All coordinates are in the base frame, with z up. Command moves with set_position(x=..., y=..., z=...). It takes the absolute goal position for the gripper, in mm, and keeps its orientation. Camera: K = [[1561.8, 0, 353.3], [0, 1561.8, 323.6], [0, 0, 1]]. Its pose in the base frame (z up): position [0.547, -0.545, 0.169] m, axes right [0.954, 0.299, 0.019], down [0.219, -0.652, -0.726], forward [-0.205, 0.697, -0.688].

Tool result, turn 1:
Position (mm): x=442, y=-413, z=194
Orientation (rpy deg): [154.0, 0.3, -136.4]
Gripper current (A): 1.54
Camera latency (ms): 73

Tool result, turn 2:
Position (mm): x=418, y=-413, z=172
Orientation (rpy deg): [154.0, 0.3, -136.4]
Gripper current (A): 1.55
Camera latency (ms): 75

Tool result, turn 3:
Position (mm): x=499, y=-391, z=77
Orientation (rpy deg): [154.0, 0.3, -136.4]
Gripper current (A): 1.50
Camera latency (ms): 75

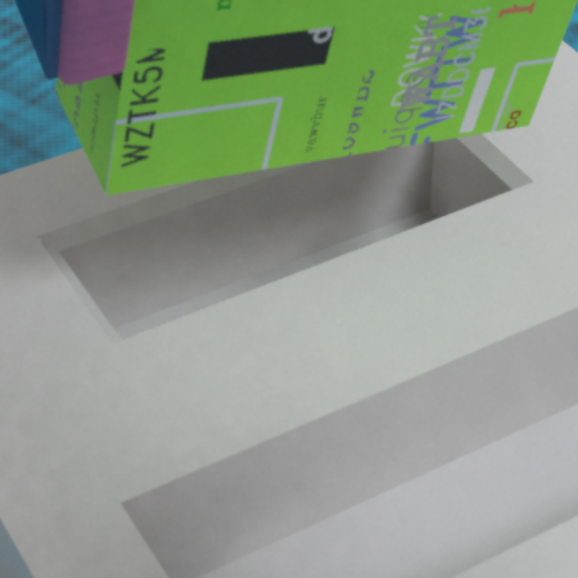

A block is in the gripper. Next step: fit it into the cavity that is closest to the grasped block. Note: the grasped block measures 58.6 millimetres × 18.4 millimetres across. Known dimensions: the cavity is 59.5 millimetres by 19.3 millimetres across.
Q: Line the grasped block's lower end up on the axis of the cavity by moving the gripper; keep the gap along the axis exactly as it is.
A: set_position(x=498, y=-391, z=77)
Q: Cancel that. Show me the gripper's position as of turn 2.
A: x=418, y=-413, z=172
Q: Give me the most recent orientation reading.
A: [154.0, 0.3, -136.4]
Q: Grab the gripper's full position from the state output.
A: x=499, y=-391, z=77
